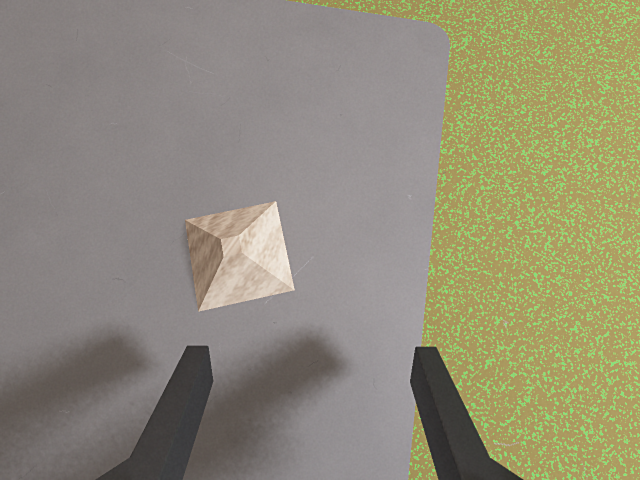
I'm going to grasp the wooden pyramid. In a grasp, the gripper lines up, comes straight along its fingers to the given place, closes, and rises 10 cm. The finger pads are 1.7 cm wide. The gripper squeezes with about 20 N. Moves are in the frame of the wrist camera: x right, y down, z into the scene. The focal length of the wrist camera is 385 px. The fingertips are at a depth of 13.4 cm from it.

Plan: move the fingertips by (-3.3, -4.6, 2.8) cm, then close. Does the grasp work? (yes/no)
no

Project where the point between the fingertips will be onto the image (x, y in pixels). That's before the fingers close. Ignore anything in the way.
(235, 232)

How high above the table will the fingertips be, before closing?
1.2 cm

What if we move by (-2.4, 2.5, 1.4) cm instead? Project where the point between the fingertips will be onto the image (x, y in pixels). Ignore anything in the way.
(249, 417)

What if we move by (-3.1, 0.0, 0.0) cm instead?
(221, 364)

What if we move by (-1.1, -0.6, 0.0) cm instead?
(279, 348)
